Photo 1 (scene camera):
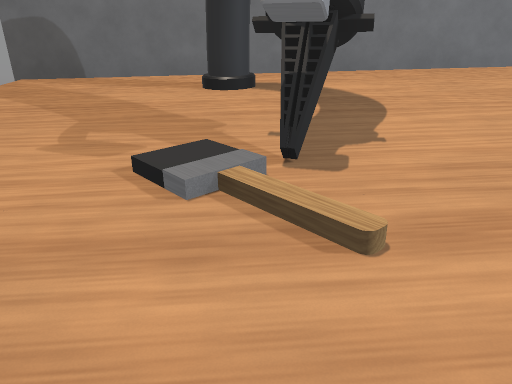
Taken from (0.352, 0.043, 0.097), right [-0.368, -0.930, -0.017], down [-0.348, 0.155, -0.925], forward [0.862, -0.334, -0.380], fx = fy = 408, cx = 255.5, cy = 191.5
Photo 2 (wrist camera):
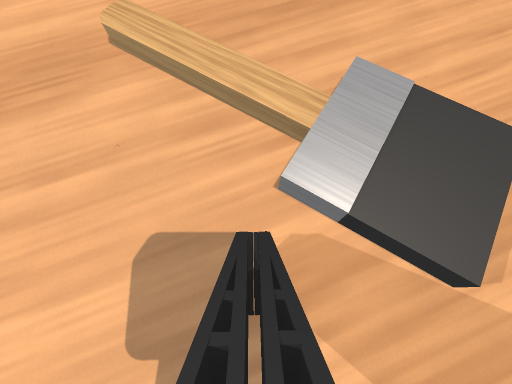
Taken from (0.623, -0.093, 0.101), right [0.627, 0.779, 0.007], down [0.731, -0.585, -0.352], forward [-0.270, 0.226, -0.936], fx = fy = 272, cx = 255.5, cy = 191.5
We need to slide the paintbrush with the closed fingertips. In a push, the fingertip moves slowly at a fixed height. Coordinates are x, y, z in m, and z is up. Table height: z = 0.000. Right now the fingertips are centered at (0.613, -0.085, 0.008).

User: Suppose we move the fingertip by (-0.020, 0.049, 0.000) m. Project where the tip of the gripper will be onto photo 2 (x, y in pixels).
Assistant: (319, 134)

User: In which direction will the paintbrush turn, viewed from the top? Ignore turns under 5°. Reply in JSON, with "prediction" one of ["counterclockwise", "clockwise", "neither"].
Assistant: {"prediction": "neither"}

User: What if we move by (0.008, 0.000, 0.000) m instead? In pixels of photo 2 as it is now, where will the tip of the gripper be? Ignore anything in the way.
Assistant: (268, 272)
